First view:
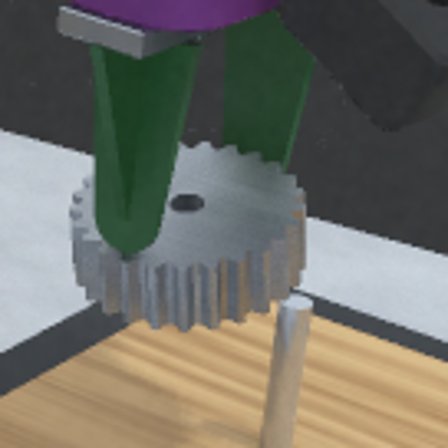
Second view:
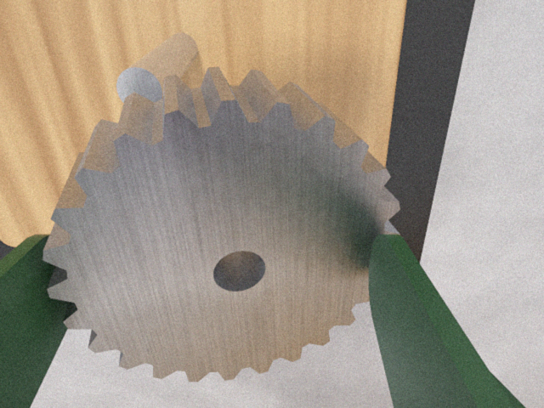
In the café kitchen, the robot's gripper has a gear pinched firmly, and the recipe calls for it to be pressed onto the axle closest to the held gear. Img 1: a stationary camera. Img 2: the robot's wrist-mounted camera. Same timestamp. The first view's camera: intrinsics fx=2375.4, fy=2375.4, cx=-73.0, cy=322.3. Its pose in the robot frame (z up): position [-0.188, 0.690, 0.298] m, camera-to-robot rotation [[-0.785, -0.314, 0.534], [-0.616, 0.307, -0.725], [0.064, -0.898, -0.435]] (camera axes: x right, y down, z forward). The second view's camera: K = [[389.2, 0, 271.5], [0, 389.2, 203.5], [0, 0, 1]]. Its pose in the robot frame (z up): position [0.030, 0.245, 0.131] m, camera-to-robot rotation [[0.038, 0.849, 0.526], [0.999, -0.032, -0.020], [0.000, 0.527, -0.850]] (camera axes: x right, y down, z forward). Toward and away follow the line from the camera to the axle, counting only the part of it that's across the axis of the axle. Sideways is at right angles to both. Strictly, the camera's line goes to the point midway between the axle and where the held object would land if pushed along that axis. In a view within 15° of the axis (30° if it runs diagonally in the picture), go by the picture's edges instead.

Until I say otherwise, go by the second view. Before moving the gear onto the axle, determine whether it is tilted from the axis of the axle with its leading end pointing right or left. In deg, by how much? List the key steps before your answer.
Leading end at (225,212)
10 mm back along its center line: (232,243)
If it were straight, that would be at (219,244)
The difference has a component of 11.6 px right
At about 5.65 px/mm, that's 11.6 / 5.65 = 2.1 mm
Its back end leans asin(2.1 / 10) = 12° that way, so its leading end points left
Answer: Left, 12°
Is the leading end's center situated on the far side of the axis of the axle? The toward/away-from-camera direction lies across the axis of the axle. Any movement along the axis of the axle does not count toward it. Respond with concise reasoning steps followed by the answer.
The second view: leading end at (225,212), axle at (139,90)
The first view: leading end at (189,264), axle at (296,301)
Let g be the gap along the axis, d the offset away from the second view's camera, and s the offset to the right in the second view
s ≈ 23.6 mm
In the second view it looks 5.0 mm out along the axis: 0.4 g + 0.85 d - 0.35 s = 5.0
In the first view it looks 5.3 mm out along the axis: 0.91 g + 0.35 d - 0.22 s = 5.3
Solving: g = 6.8 mm, d = 12.4 mm
Answer: Yes
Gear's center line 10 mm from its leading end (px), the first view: (187,229)
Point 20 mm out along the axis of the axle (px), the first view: (307,225)
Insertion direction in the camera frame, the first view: [-0.06, 0.90, 0.43]
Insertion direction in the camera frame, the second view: [0.00, -0.53, 0.85]
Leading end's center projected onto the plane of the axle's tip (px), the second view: (228,194)
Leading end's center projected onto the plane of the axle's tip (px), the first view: (185,290)
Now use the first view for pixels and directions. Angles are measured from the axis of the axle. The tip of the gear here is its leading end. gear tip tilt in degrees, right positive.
7
